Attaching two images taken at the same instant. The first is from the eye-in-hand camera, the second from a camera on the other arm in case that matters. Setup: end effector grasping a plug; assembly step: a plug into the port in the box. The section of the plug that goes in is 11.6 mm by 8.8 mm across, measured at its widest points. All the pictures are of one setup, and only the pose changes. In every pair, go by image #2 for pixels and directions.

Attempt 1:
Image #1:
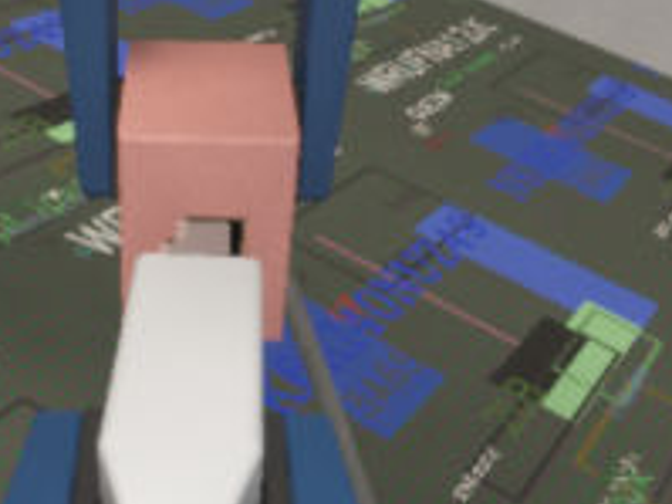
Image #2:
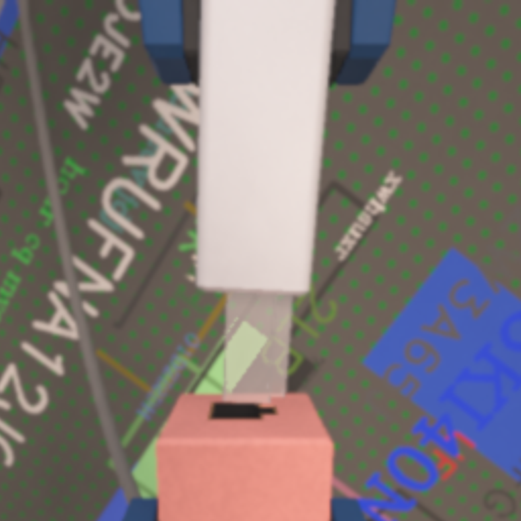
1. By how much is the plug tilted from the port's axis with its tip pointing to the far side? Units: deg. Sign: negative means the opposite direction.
+4.9
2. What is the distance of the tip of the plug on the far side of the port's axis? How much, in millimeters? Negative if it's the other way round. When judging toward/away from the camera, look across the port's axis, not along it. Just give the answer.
-1.7
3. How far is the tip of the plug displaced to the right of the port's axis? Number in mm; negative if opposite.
+1.6
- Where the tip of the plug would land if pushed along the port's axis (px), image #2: [246, 412]
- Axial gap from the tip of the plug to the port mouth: 3.1 mm

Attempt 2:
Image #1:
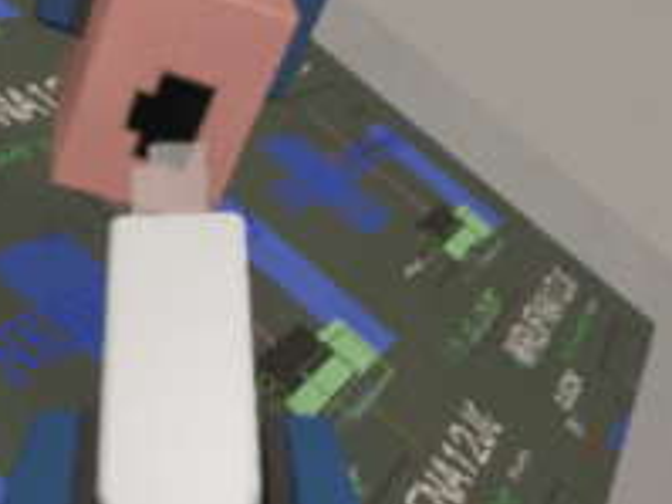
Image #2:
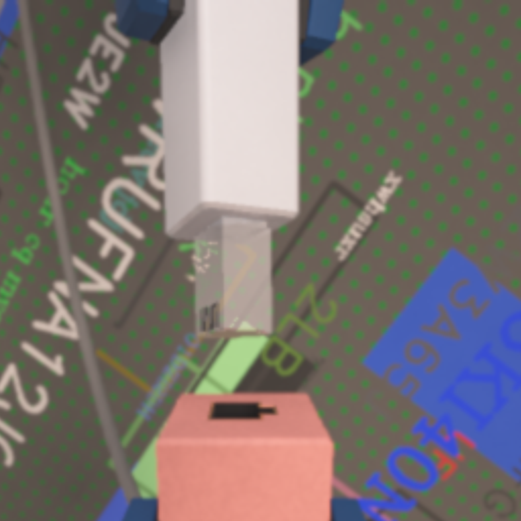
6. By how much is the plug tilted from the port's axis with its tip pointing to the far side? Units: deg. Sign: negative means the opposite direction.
-11.4
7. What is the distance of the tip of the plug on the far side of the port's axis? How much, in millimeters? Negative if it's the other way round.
+1.8
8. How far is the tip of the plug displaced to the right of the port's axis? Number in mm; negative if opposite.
-0.8
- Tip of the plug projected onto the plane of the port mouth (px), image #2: [231, 407]
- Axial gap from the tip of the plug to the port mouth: 11.0 mm
